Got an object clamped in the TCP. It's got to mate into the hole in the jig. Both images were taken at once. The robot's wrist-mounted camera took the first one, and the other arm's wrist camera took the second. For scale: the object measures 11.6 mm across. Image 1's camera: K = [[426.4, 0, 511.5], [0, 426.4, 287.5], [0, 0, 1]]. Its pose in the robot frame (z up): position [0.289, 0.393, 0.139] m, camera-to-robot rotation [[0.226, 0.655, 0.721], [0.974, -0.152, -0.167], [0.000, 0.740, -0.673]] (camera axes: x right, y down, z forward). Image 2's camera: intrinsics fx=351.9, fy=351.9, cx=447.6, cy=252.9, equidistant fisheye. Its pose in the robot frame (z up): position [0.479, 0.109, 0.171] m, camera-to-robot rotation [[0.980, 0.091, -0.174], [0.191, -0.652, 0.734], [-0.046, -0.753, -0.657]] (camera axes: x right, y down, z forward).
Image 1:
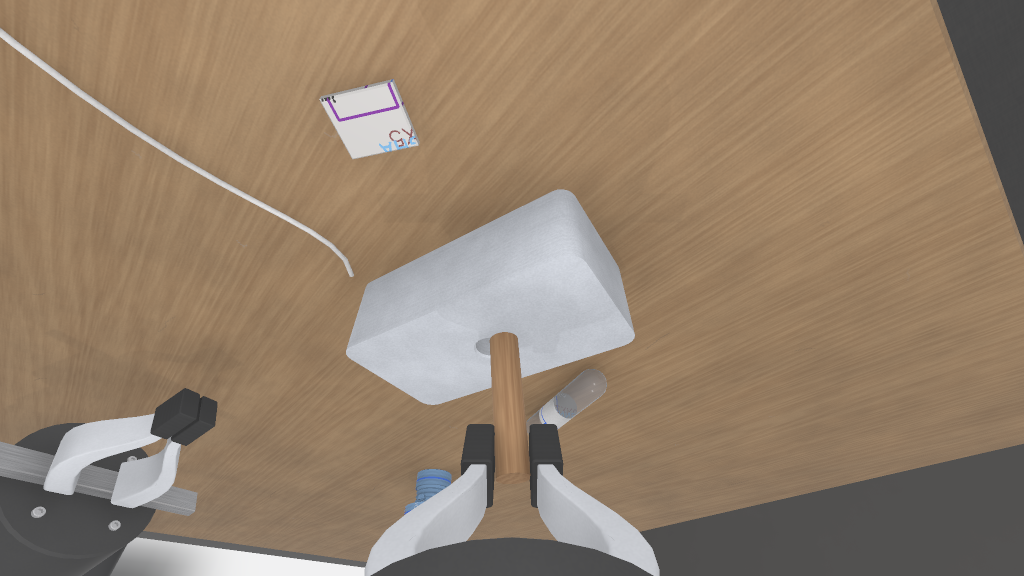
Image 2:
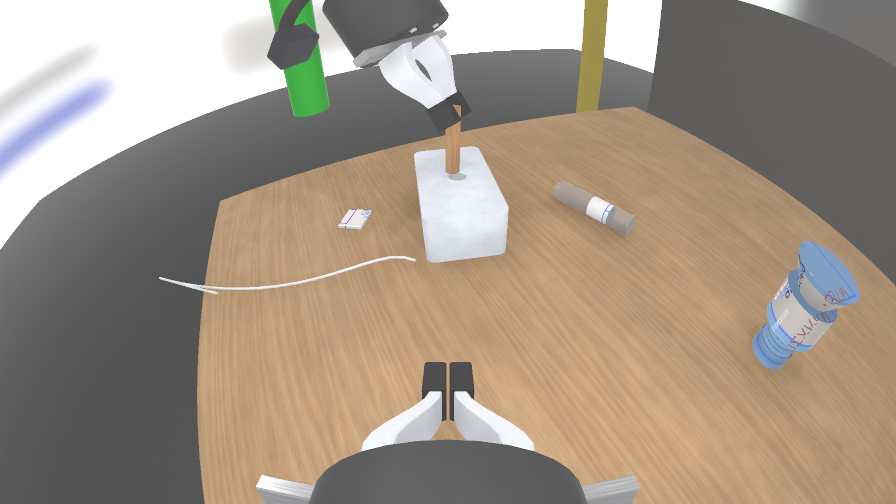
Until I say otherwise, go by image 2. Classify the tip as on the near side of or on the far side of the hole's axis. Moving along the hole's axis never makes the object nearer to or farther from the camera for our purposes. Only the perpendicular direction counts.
far side
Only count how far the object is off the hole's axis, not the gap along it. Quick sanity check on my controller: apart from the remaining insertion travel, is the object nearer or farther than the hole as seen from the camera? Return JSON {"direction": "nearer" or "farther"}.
{"direction": "farther"}
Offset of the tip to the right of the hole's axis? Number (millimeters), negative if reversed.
-4.0
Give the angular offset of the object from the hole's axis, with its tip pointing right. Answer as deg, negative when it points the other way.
-3
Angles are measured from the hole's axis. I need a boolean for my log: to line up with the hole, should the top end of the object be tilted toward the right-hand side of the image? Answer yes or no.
no
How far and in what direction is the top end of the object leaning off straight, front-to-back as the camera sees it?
3° away from the camera
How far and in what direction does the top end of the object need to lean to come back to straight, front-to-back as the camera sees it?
3° toward the camera
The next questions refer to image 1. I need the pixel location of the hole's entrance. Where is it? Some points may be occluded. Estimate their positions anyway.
(491, 348)
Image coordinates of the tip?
(503, 340)
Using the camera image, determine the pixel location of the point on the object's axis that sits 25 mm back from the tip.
(507, 396)
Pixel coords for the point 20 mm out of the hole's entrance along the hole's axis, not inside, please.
(490, 391)
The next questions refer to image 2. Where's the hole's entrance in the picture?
(457, 175)
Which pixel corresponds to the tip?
(452, 171)
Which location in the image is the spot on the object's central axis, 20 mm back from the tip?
(452, 148)
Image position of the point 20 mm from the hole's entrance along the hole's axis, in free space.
(456, 153)
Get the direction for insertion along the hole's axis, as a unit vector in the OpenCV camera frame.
[0.05, 0.75, 0.66]
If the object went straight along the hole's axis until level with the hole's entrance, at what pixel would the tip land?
(452, 171)
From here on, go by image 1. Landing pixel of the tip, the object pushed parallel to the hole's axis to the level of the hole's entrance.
(503, 339)
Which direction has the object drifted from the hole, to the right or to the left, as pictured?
It has drifted to the right.
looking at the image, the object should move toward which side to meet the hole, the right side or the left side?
the left side
